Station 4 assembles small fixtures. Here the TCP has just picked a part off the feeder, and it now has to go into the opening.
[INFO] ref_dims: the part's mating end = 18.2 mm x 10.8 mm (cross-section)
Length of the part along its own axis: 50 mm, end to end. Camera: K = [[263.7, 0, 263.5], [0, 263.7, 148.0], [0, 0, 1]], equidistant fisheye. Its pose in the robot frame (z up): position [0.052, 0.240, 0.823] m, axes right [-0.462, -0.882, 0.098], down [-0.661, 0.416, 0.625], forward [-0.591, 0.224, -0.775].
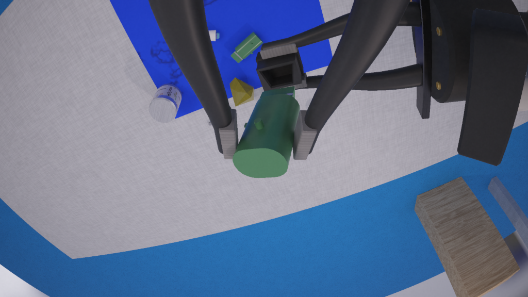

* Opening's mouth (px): x=279, y=76
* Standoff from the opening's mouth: 21.7 mm
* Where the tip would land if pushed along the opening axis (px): x=283, y=77
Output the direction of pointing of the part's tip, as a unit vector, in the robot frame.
[-0.06, -0.33, -0.94]
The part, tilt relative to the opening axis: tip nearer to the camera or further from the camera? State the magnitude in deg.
Nearer, 3°
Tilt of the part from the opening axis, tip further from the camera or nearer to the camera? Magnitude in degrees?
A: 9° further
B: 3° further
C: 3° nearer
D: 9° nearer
C
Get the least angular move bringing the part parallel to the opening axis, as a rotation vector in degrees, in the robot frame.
[8, -2, 0]
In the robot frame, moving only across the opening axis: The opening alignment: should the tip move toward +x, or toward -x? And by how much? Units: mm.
+x, 1.7 mm
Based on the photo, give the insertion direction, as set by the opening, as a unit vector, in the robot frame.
[-0.03, -0.20, -0.98]
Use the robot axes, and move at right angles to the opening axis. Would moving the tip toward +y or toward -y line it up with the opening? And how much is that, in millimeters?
+y, 1.8 mm
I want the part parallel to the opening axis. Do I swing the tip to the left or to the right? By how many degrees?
Left, 8°
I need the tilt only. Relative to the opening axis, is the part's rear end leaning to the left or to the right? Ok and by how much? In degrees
Left, 8°
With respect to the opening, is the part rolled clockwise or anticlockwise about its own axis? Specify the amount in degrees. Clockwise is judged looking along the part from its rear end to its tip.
0°
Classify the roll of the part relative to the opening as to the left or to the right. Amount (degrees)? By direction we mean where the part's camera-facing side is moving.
0°
